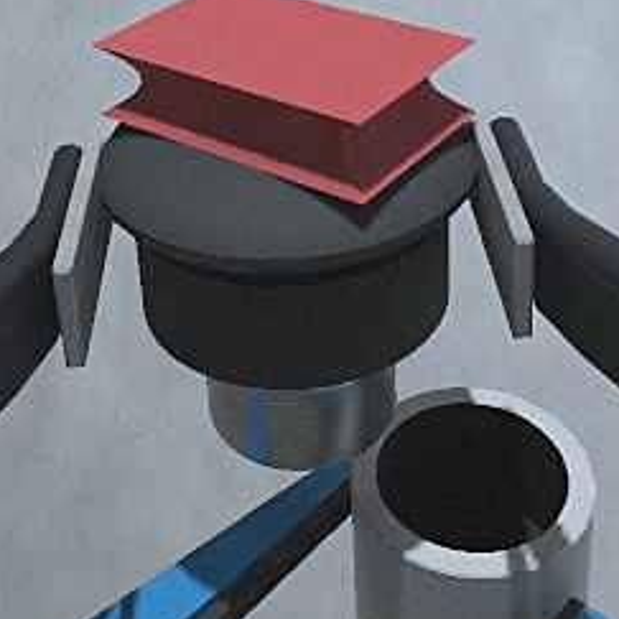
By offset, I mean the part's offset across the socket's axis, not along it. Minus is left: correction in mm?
25.4 mm
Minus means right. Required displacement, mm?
-25.4 mm
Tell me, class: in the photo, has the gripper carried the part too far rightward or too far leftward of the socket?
It has carried it too far leftward.
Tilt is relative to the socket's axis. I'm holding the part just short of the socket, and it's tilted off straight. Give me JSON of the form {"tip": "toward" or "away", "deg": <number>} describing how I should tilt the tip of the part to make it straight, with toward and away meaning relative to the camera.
{"tip": "away", "deg": 3}
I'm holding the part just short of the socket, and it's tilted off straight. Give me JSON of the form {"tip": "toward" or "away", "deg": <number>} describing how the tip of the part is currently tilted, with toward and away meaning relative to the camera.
{"tip": "toward", "deg": 3}
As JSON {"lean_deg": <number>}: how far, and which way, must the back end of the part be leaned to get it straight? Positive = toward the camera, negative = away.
{"lean_deg": 3}
